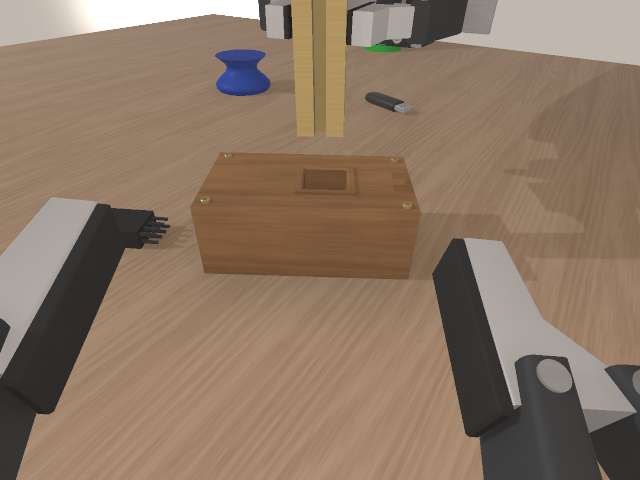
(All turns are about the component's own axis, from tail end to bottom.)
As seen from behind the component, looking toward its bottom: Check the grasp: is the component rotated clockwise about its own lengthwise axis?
No
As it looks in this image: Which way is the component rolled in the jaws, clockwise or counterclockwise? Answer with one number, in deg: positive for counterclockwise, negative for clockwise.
18
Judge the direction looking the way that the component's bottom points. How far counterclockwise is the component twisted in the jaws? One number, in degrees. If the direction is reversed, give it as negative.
18
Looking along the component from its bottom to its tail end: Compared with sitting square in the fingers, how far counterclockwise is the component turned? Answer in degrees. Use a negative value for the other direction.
-18
